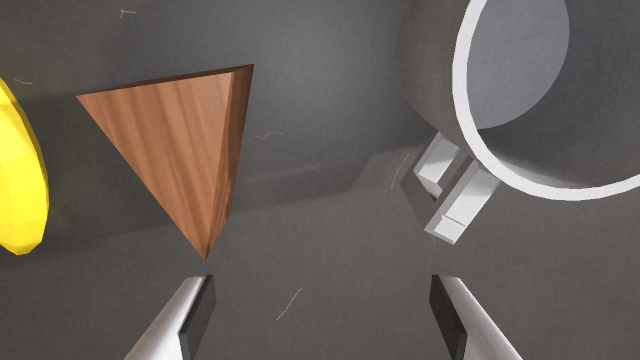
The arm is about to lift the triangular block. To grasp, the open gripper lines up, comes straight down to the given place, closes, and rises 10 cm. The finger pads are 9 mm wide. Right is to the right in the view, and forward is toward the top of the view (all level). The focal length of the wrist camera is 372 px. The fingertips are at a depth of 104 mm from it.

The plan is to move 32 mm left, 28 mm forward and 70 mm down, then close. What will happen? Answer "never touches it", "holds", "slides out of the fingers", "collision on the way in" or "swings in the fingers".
collision on the way in

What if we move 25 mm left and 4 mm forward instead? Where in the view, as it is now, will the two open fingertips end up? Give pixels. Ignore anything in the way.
[122, 274] and [340, 274]
